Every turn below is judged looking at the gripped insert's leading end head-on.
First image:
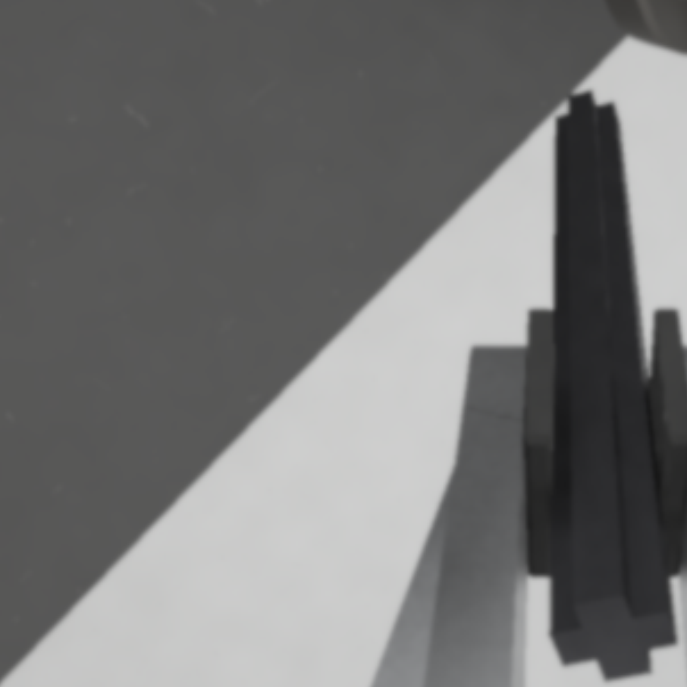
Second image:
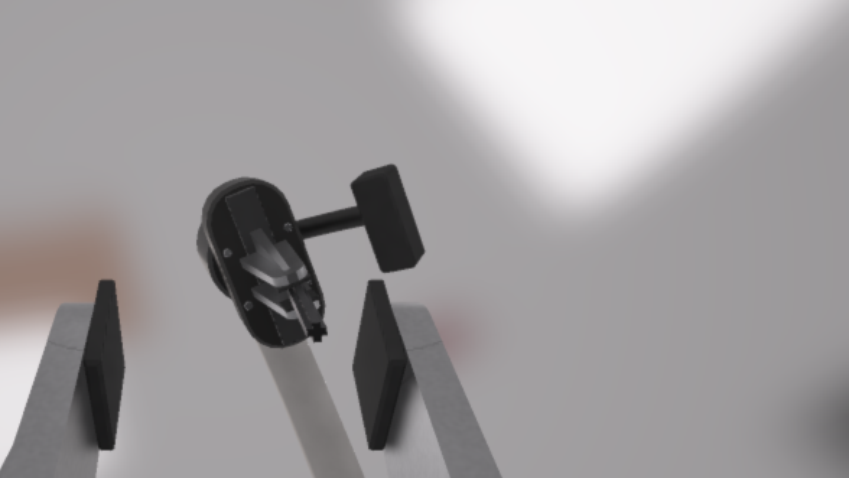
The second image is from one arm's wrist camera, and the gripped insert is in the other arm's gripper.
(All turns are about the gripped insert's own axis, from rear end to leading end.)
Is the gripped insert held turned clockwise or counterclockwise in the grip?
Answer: clockwise
